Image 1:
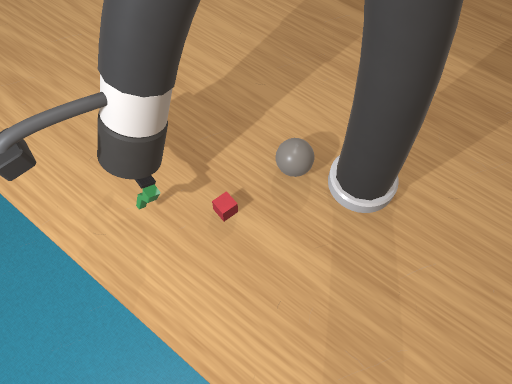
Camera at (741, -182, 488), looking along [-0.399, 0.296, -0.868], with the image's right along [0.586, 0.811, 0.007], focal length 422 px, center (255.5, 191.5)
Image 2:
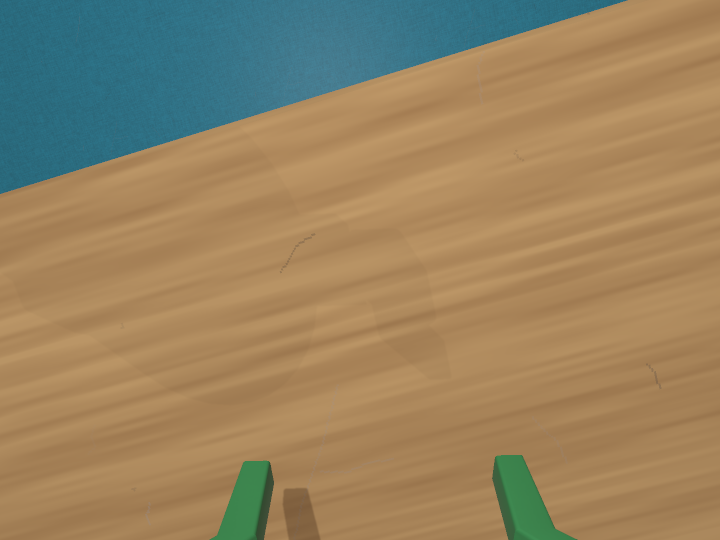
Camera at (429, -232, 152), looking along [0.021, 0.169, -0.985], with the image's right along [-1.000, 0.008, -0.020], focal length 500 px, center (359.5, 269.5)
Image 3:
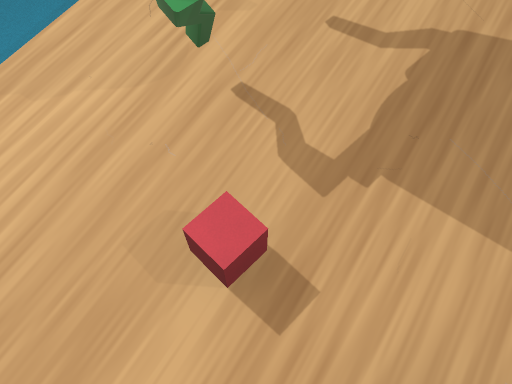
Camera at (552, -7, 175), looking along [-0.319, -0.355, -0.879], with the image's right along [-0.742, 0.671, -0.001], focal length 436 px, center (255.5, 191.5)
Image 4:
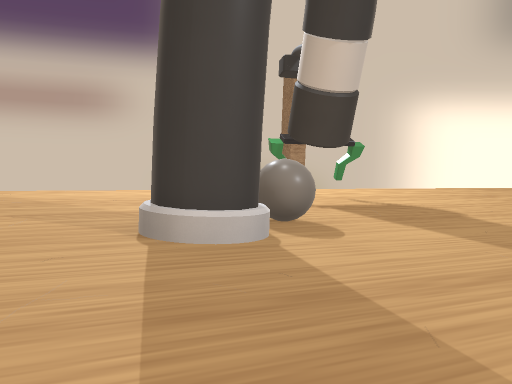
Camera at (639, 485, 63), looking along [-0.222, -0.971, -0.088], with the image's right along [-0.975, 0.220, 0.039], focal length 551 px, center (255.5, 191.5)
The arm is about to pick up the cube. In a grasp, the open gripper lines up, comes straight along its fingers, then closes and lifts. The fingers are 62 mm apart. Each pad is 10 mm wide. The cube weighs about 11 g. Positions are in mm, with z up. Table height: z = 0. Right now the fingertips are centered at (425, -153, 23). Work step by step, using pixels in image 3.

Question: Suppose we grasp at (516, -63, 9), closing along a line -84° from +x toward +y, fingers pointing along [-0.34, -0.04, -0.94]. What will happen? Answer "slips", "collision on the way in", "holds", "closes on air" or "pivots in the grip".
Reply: Open fingertips: (178, 198) and (289, 294)
Their height above the table: 9 mm
Way in: clear.
The fingers overlap it by 17 mm from their tips.
Width at the pads: 22 mm
Once gripped, the pads press on it head-on.
Weight: about 11 g
Center of mass: (227, 240)
The pads can hold that.
Answer: holds
